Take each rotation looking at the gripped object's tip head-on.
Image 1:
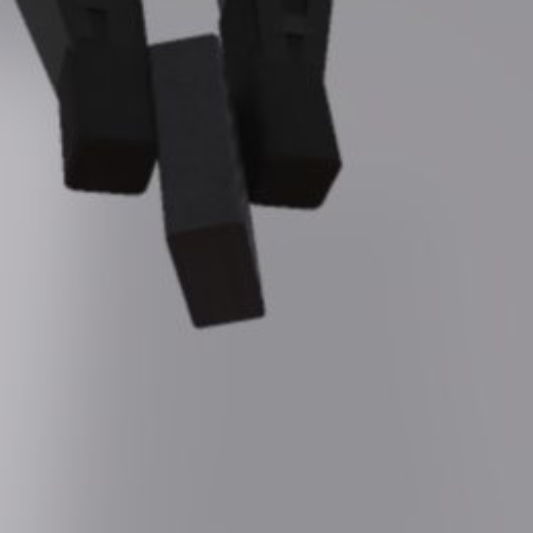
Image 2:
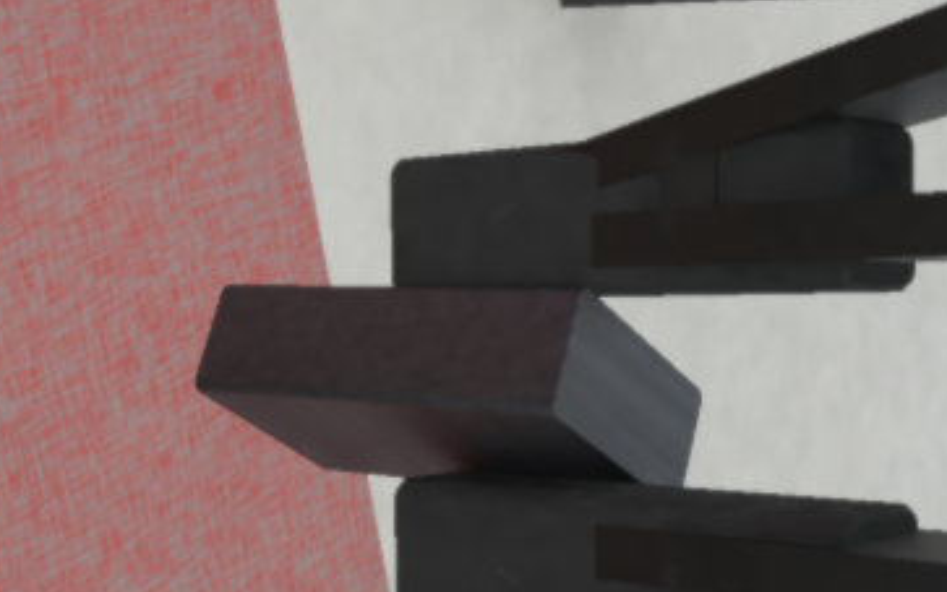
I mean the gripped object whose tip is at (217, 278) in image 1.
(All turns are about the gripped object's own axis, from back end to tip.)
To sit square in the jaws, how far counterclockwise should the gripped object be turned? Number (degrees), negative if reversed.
-24

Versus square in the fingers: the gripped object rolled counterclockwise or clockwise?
Counterclockwise

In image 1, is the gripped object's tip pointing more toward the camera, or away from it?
Toward
